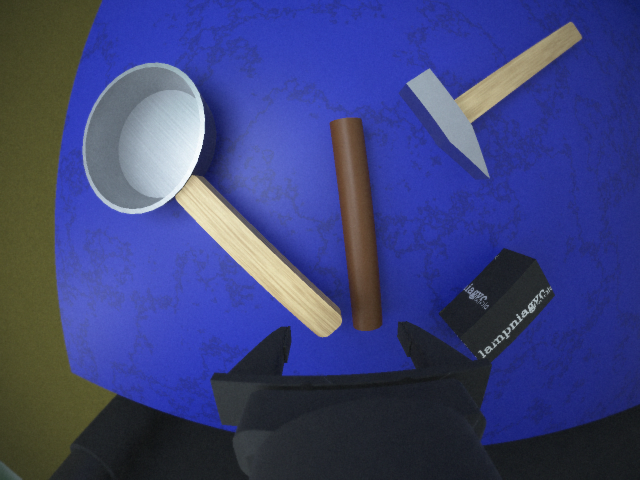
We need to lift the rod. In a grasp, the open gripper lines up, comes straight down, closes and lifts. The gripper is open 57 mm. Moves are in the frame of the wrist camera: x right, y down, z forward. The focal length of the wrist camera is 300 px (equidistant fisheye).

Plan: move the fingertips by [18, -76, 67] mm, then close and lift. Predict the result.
It's held firmly, and lifts cleanly.

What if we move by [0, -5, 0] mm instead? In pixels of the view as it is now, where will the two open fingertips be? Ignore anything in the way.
[290, 324] and [397, 320]

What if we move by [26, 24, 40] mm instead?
[335, 349] and [416, 343]

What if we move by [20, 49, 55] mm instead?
[326, 373] and [401, 368]

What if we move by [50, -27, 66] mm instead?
[366, 270] and [438, 267]

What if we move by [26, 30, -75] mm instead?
[351, 477] and [502, 449]

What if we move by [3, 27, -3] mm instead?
[296, 380] and [400, 374]

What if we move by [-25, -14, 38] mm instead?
[257, 294] and [345, 293]

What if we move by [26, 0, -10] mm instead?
[341, 339] and [448, 330]
